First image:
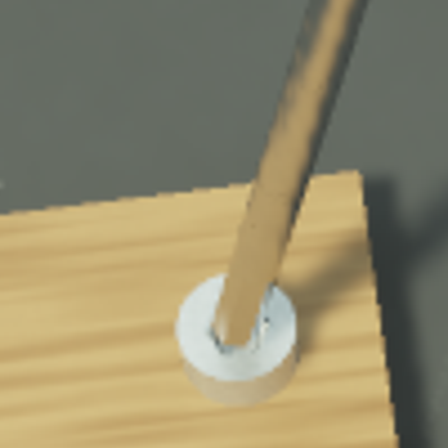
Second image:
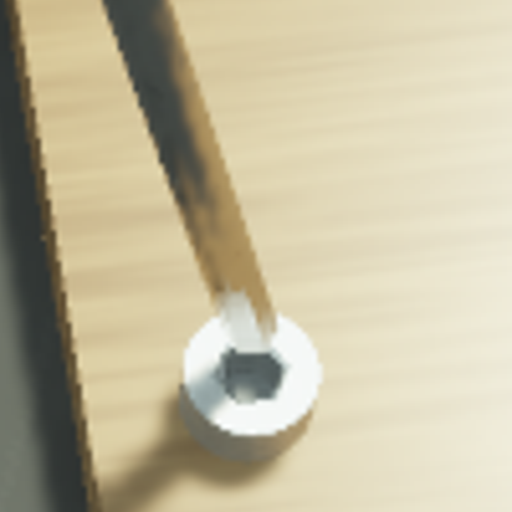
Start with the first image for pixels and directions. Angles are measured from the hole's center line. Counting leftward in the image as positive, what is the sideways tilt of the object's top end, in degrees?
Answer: -13°

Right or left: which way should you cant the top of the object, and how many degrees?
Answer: Left, 13 degrees

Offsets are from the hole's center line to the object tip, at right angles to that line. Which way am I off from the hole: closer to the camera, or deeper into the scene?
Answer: Closer to the camera.

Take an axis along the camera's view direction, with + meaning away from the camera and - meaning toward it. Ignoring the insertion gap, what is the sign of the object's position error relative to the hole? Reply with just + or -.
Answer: -

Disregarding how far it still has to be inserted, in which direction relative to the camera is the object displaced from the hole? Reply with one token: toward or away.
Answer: toward
